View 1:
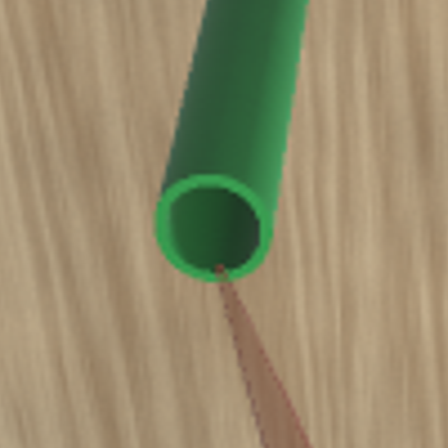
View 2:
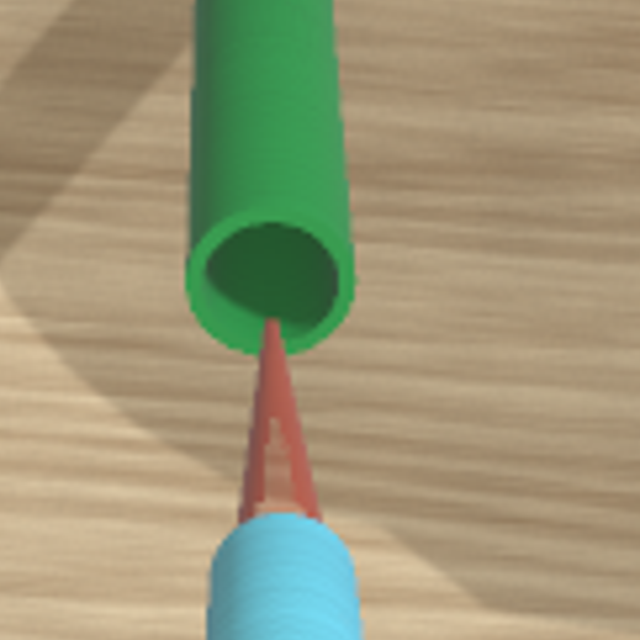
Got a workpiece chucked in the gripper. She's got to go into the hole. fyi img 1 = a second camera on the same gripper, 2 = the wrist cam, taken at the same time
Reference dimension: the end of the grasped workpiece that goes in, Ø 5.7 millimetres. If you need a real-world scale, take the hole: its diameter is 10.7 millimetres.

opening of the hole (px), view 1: (213, 229)
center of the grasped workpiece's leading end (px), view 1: (219, 268)
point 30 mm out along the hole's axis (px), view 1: (185, 370)
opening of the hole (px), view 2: (270, 283)
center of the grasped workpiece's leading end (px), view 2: (271, 326)
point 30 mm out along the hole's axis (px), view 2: (276, 498)
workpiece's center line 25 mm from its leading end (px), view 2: (275, 424)
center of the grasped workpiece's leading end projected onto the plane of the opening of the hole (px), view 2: (269, 265)
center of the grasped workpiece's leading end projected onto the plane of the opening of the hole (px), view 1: (226, 227)
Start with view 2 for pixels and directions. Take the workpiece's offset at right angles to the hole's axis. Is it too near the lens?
Yes
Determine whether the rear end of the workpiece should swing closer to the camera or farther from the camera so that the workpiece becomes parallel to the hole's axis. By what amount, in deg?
15° farther
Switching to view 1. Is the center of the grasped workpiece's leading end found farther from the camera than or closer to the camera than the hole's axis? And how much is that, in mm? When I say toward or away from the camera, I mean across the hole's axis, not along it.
0.7 mm closer
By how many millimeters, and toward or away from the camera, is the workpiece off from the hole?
0.7 mm toward the camera.
